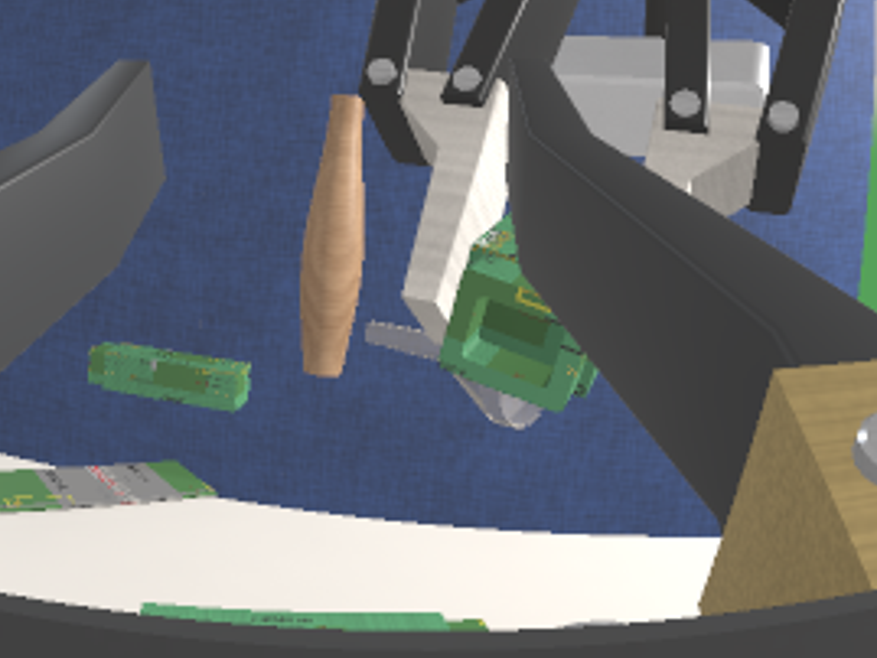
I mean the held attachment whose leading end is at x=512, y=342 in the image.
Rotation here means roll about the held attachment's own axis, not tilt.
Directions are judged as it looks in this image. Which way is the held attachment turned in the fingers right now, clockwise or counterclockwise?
clockwise
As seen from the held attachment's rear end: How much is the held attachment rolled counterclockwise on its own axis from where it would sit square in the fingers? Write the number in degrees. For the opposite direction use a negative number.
10
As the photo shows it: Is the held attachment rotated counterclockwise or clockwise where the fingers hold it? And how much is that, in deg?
10° clockwise
